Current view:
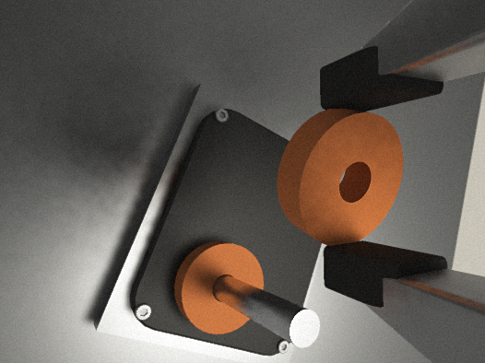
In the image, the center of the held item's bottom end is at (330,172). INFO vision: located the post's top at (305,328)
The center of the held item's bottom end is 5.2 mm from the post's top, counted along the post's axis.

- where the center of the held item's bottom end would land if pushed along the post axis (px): (317,173)
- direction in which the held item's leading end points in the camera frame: [-0.52, -0.27, 0.81]
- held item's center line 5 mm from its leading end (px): (344,177)

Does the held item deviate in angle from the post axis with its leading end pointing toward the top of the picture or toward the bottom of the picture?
up

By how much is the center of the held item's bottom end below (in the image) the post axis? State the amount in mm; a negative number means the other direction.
-38.6

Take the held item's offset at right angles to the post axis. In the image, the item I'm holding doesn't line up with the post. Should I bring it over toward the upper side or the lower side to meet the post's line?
lower

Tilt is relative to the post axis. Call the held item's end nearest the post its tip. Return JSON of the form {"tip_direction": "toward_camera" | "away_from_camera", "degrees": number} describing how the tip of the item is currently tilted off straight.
{"tip_direction": "toward_camera", "degrees": 7}

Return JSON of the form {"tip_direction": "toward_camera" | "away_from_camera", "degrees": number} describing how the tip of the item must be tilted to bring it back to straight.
{"tip_direction": "away_from_camera", "degrees": 7}
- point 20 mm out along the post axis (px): (363,357)
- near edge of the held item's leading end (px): (281,156)
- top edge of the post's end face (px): (308,309)
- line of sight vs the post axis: 40 deg
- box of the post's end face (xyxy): [289, 309, 319, 347]
